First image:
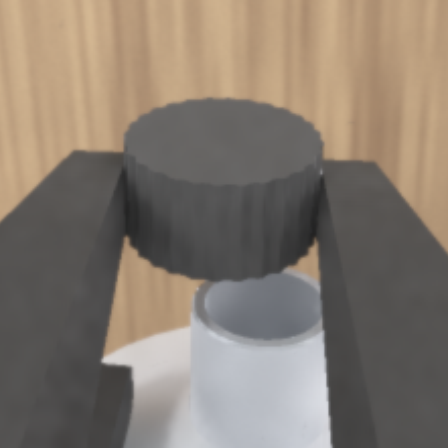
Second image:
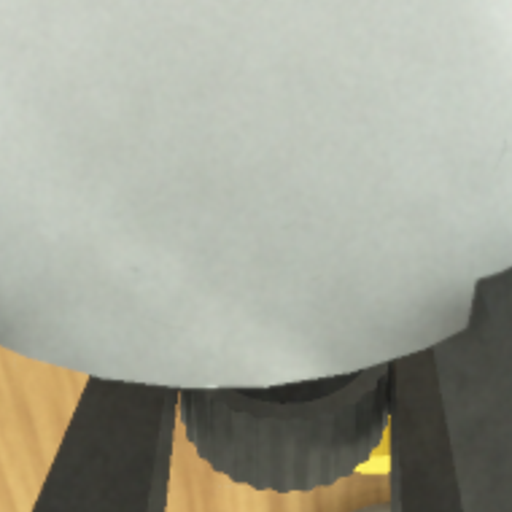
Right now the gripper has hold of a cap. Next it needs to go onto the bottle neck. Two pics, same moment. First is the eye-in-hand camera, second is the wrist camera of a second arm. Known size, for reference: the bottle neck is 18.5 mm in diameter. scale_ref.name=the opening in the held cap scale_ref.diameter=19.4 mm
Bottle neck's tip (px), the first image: (264, 303)
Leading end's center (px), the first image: (221, 228)
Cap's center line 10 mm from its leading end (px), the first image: (223, 157)
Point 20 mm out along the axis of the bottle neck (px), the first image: (271, 162)
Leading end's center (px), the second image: (285, 330)
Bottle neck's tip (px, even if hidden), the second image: (228, 298)
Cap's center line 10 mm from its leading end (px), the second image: (284, 388)
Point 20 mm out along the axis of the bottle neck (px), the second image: (231, 418)
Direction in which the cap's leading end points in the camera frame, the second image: [-0.02, -0.75, -0.66]
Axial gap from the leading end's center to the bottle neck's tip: 9 mm
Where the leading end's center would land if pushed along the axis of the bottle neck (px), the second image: (285, 275)
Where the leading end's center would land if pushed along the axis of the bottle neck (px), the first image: (219, 286)
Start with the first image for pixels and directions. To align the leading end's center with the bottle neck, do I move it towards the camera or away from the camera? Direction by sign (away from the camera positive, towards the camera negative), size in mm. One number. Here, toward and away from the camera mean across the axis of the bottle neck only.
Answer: -3
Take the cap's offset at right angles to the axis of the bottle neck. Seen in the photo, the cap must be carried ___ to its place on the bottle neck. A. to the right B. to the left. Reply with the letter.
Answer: A
